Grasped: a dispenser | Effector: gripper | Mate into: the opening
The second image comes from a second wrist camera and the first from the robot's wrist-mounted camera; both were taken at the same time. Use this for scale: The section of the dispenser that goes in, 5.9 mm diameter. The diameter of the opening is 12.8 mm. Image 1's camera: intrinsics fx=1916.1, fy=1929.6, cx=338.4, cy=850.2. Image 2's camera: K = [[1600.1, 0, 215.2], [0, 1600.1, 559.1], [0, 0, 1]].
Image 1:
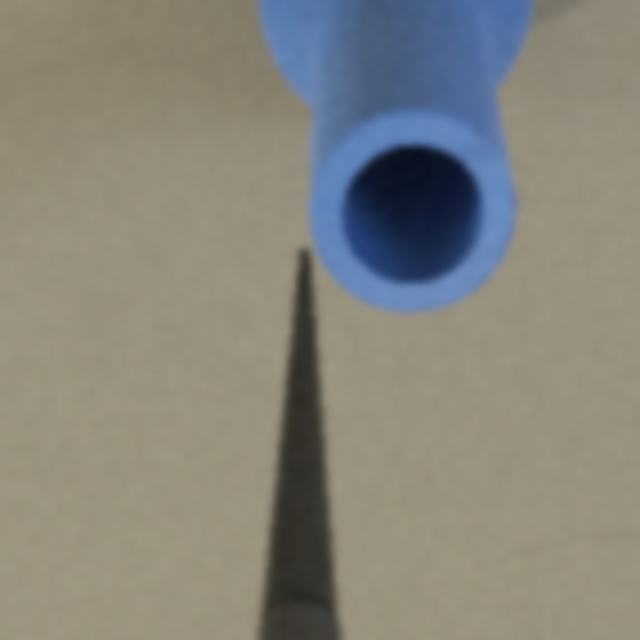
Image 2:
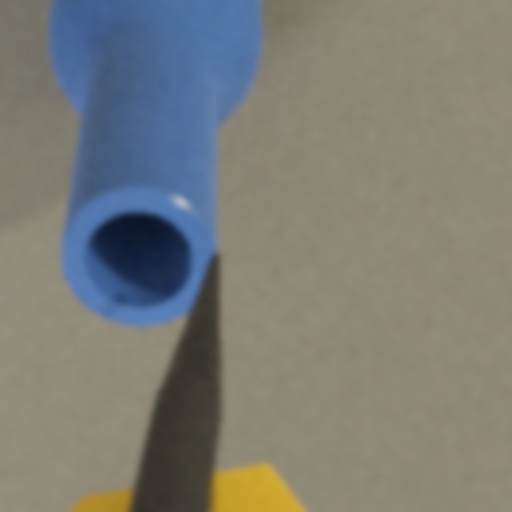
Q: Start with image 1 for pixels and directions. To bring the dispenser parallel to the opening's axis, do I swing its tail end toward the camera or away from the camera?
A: toward
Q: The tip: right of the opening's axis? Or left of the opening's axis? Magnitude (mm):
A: left, 10 mm
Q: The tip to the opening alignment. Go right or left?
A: right
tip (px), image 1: [305, 252]
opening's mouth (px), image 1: [412, 215]
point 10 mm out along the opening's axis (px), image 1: [416, 261]
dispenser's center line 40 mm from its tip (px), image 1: [300, 578]
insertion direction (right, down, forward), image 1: [0.00, -0.64, 0.77]
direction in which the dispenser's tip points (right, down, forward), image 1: [0.00, -0.79, 0.61]
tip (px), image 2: [215, 257]
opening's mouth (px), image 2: [138, 260]
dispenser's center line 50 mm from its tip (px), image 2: [184, 425]
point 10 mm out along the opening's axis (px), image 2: [135, 304]
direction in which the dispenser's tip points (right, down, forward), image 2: [0.05, -0.46, 0.89]
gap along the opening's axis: 5 mm
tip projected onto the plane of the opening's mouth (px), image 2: [215, 235]
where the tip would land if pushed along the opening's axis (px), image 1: [306, 228]
